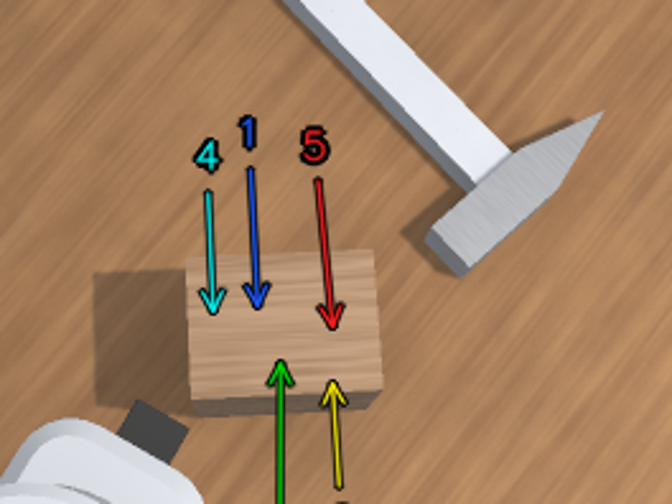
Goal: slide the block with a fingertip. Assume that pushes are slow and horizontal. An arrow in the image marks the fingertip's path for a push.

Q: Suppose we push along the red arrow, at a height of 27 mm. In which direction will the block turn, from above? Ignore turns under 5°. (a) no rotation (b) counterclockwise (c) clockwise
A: c
